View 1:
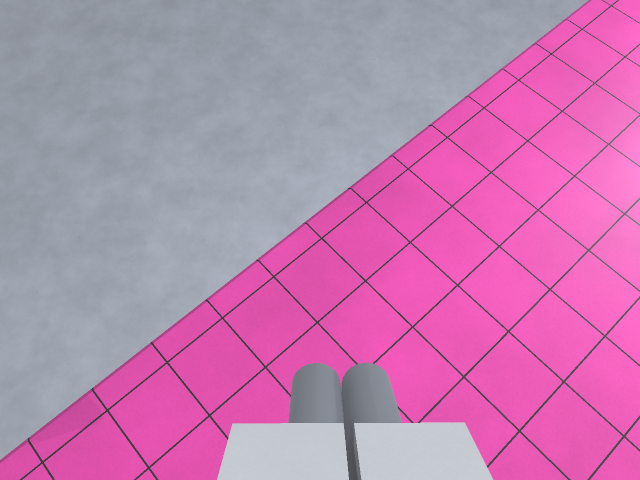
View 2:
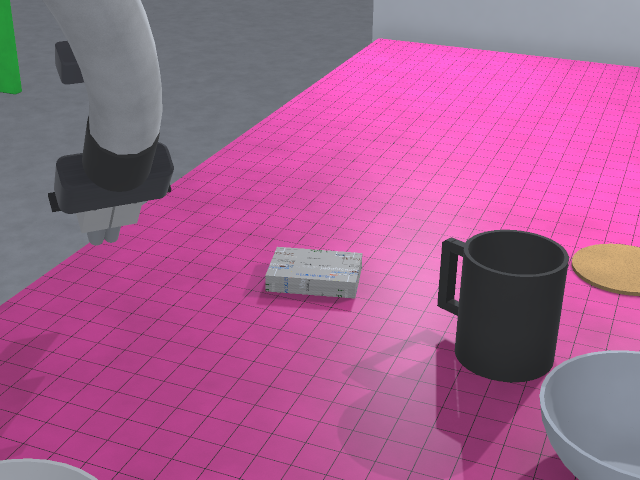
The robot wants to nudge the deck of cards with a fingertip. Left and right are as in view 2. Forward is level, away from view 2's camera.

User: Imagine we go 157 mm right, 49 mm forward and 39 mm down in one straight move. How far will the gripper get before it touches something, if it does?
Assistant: About 152 mm
